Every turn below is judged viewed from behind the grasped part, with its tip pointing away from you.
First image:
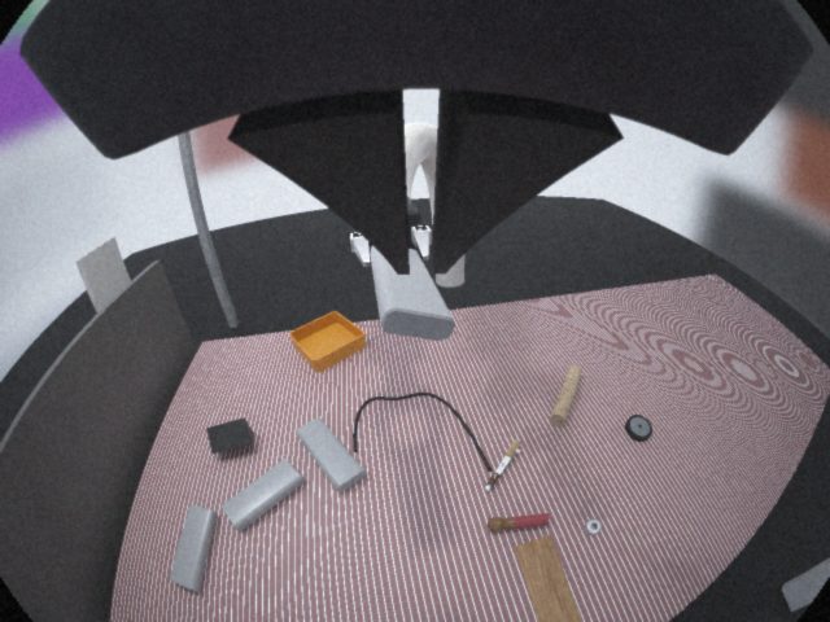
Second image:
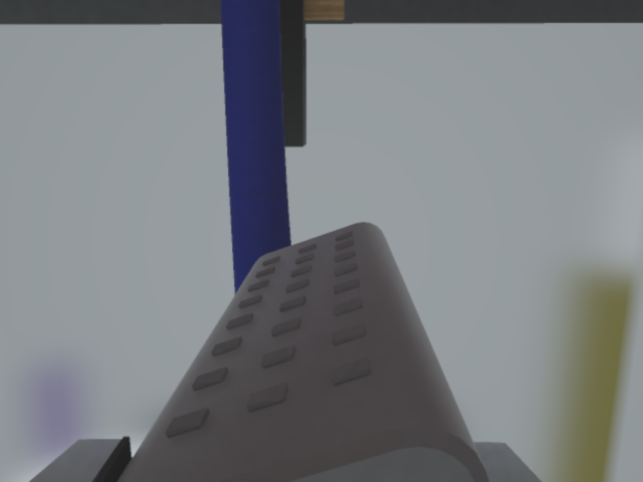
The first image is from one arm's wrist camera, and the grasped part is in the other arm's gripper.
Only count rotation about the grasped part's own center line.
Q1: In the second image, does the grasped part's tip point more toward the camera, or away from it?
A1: Away
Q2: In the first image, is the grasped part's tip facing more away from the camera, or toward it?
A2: Toward
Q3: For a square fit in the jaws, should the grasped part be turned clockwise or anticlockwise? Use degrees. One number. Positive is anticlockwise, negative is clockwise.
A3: -19.8
